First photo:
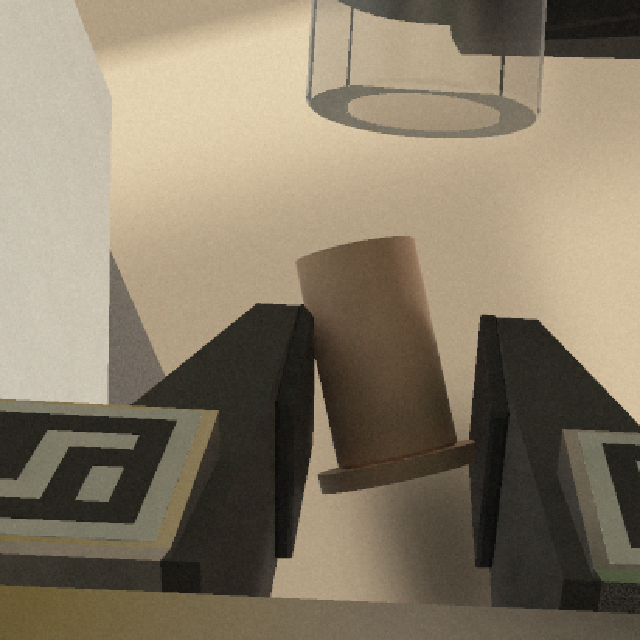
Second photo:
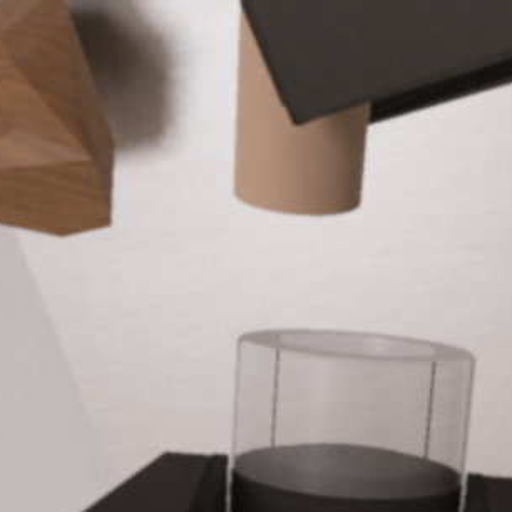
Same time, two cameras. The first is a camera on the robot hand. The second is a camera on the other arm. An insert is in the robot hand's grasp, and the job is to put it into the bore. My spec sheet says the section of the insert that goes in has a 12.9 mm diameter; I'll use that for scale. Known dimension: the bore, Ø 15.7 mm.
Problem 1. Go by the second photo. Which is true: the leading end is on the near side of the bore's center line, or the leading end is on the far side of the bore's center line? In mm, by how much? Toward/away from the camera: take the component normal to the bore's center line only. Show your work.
The second photo: leading end at [297, 197], bore at [357, 344]
The first photo: leading end at [355, 251], bore at [423, 113]
Let g be the gap along the axis, d the offset away from the second photo's camera, and s the offset to the right in the second photo
s ≈ -6.8 mm
In the second photo it looks 14.1 mm out along the axis: 0.99 g + 0.12 d = 14.1
In the first photo it looks -6.4 mm across the axis (right is positive): -1.0 d - 0.06 s = -6.4
Solving: g = 13.4 mm, d = 6.8 mm
Final answer: 6.8 mm to the far side
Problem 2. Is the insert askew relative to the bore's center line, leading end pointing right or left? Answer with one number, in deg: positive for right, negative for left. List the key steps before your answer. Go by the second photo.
Leading end at [297, 197]
10 mm back along its center line: [303, 93]
If it were straight, that would be at [303, 92]
The difference has a component of 0.8 px right
At about 10.35 px/mm, that's 0.8 / 10.35 = 0.1 mm
Its rear end leans asin(0.1 / 10) = 1° that way, so its leading end points left
Final answer: -1
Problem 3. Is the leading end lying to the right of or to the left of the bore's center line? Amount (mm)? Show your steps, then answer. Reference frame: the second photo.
Leading end at [297, 197], bore at [357, 344]
Gap along the axis ≈ 13.4 mm
Pushed straight in, it lands at [289, 331]
Its miss has a component of 68.4 px left
Scale that way ≈ 9.98 px/mm
Offset = 68.4 / 9.98 = 6.9 mm
Final answer: 6.9 mm left
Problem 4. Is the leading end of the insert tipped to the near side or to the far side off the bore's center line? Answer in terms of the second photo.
Far side
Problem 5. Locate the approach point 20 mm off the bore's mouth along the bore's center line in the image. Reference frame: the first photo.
[412, 313]
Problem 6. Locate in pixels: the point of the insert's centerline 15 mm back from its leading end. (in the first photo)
[384, 389]
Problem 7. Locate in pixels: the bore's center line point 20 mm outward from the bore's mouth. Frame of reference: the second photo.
[373, 131]
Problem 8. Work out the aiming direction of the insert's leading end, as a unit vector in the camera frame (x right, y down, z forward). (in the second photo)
[-0.10, 0.87, 0.49]
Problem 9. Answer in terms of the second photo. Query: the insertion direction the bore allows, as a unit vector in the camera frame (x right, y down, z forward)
[-0.08, 0.97, 0.24]
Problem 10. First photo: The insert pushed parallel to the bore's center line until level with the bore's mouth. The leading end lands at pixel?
[362, 125]
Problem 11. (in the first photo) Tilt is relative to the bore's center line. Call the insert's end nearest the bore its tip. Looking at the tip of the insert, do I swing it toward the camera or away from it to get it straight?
Toward
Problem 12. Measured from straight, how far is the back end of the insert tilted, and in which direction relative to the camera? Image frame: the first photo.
2°, toward the camera
